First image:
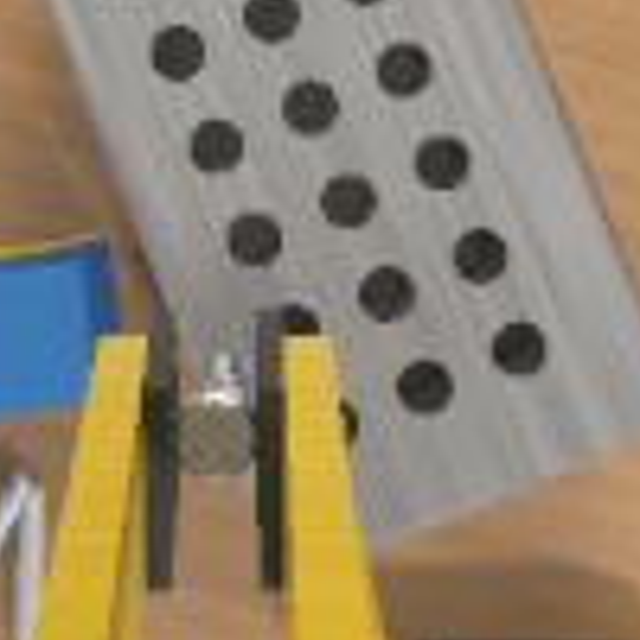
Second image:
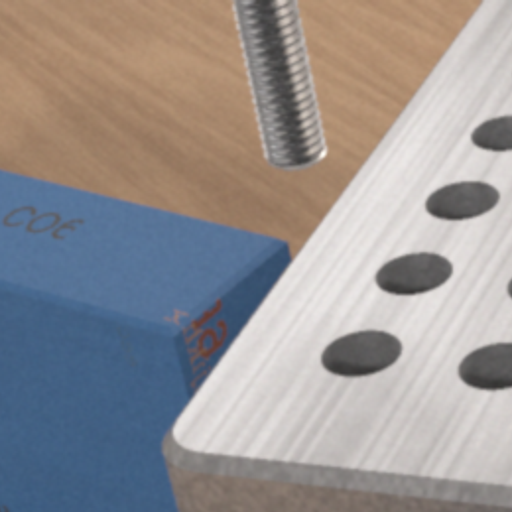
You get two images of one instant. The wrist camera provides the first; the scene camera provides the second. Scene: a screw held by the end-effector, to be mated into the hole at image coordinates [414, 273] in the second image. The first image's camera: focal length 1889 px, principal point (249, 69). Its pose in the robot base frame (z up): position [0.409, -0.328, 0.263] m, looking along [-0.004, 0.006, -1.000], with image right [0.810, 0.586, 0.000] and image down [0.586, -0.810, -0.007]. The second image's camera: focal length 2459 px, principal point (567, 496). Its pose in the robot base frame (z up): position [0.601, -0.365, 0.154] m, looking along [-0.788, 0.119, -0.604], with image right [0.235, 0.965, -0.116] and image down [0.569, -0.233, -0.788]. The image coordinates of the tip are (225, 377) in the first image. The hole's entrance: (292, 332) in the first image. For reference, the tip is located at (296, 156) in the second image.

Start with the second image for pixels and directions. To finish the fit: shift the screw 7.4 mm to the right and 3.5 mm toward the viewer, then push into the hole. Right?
Yes. It's already straight, so go ahead.
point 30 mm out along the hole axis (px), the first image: (299, 373)
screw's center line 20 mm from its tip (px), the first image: (220, 407)
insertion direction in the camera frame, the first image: [0.00, 0.01, 1.00]
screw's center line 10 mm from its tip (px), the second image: (273, 43)
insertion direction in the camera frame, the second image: [0.12, 0.79, 0.60]
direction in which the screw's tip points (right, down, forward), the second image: [0.12, 0.80, 0.59]
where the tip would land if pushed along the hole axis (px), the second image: (320, 268)
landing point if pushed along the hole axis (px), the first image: (226, 362)

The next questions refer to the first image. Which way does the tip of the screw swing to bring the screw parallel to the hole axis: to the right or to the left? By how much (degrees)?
0.7 degrees left

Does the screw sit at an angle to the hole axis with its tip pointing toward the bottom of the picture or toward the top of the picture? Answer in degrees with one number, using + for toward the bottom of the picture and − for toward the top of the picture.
0.7

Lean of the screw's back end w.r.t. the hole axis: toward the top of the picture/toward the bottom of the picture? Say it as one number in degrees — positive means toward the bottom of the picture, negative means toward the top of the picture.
-0.7
